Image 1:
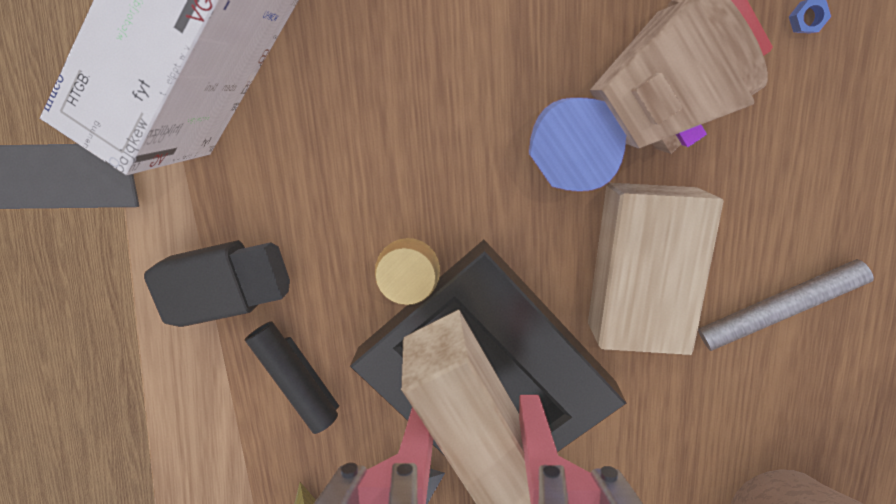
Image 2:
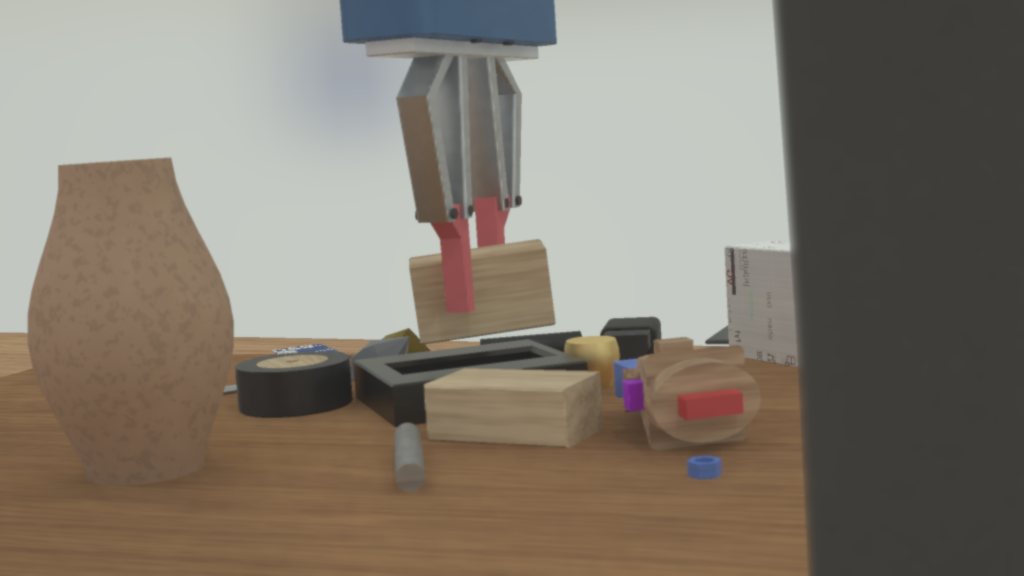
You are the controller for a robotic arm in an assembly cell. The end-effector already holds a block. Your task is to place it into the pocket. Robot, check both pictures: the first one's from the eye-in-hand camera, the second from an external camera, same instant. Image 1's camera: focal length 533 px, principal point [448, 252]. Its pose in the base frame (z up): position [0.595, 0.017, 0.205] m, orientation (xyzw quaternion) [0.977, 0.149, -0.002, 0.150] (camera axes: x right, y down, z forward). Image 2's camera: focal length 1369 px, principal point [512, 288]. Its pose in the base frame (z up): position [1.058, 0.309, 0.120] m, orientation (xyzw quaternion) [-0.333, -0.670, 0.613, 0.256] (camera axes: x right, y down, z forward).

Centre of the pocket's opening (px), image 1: [483, 383]
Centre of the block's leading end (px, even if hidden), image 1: [468, 385]
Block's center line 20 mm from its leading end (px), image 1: [474, 418]
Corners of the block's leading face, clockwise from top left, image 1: [407, 337], [457, 311], [525, 429], [479, 451]
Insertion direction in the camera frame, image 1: [0.05, -0.29, 0.95]
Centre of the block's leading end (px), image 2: [486, 329]
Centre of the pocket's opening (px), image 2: [470, 359]
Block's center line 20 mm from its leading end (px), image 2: [480, 284]
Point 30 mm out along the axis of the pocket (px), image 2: [465, 290]
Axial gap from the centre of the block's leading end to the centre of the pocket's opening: 12.0 mm
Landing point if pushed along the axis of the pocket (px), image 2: [488, 357]
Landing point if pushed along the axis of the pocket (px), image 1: [469, 368]
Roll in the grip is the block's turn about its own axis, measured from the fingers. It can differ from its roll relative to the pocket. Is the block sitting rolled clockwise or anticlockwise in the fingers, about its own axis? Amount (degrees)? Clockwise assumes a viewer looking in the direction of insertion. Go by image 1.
Anticlockwise, 26°
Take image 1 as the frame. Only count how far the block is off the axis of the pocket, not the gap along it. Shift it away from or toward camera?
Away
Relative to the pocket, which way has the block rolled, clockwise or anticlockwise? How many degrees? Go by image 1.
Clockwise, 15°
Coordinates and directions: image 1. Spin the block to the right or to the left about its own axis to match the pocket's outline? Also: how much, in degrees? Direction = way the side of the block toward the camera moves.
Left, 15°
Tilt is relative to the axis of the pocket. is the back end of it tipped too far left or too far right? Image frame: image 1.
right
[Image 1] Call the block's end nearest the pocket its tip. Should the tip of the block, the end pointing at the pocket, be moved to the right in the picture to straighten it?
Yes
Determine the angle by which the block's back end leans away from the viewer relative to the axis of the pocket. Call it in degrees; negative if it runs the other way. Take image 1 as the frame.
+2
